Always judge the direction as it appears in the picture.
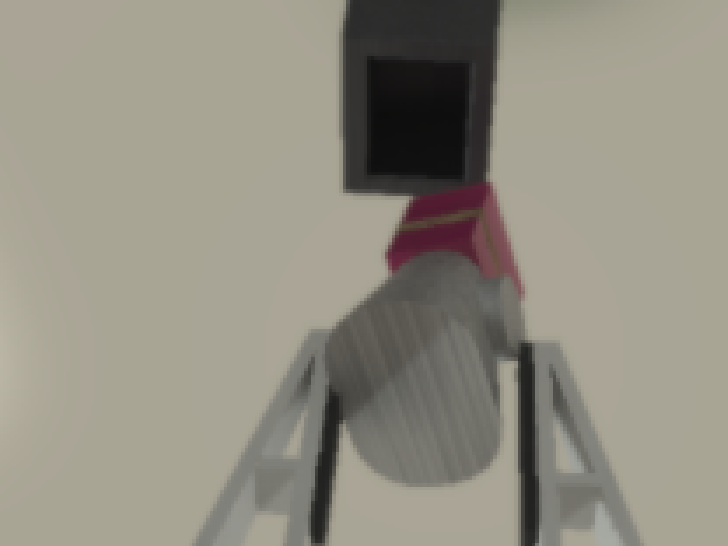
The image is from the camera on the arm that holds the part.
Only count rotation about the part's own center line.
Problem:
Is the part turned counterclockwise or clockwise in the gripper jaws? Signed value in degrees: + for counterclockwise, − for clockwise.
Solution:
19

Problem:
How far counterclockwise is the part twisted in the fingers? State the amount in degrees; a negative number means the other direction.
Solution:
19
